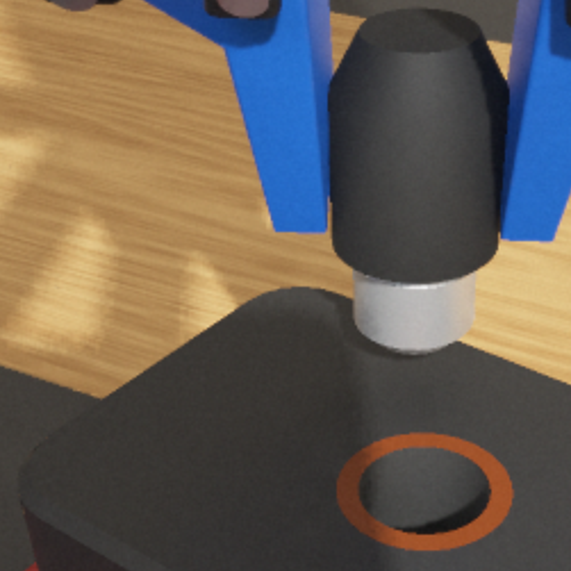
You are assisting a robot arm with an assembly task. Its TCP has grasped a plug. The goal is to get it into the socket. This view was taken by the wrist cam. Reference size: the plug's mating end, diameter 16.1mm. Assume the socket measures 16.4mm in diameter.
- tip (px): (413, 330)
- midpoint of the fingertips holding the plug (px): (416, 170)
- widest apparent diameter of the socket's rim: 133 px
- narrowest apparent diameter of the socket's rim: 88 px
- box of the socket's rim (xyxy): [357, 446, 490, 534]
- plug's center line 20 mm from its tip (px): (416, 196)
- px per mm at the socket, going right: 8.1
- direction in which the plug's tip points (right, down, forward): [0.00, 0.77, 0.64]
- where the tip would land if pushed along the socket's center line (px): (412, 369)
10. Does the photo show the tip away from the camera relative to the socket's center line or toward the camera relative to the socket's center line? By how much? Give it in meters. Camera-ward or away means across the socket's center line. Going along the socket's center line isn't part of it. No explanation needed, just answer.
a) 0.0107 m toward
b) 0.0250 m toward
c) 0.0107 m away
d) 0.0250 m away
d
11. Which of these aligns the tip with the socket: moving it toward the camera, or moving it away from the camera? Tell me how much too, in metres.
0.0250 m toward
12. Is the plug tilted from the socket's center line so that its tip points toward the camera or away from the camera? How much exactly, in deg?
0°
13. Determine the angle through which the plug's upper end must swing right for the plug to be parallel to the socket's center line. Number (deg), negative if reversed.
0
